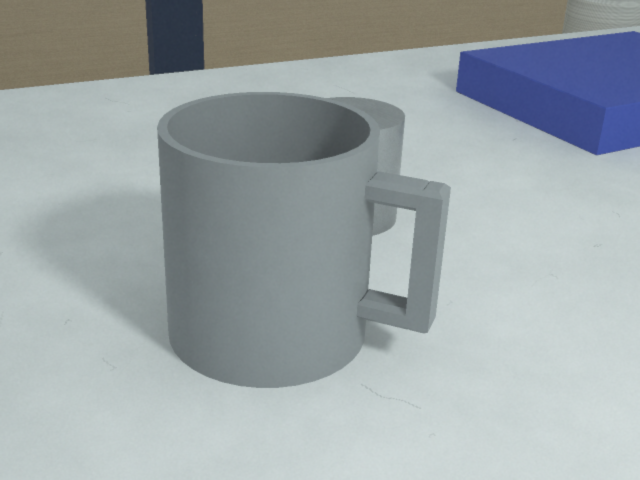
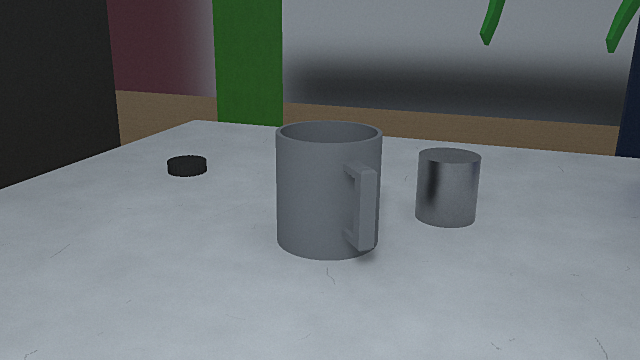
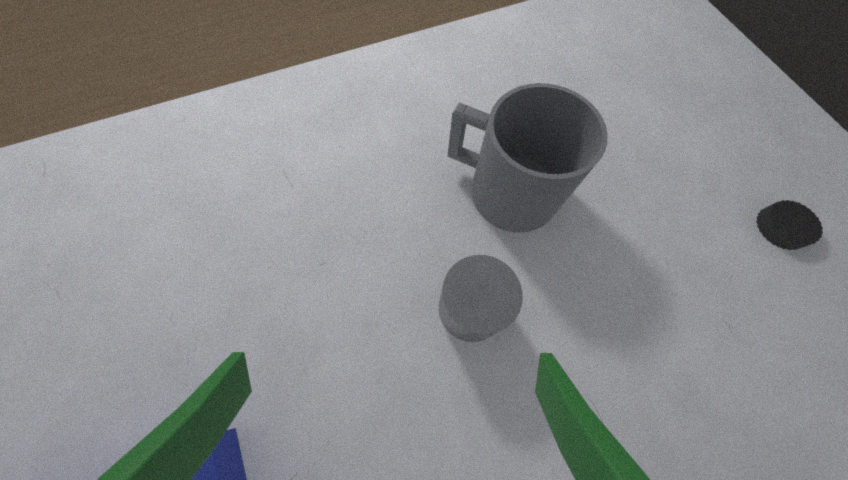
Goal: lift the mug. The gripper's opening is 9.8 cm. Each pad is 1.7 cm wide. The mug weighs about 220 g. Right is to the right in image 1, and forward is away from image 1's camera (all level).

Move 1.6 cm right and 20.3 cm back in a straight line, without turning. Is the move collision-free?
Yes.
